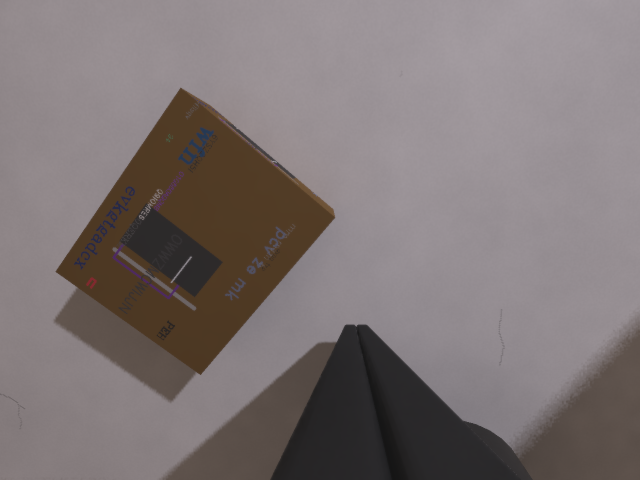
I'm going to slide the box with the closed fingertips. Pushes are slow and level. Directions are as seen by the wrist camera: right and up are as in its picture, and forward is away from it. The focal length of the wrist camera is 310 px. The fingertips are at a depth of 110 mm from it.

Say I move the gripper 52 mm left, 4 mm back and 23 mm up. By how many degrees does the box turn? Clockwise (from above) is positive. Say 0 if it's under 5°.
25
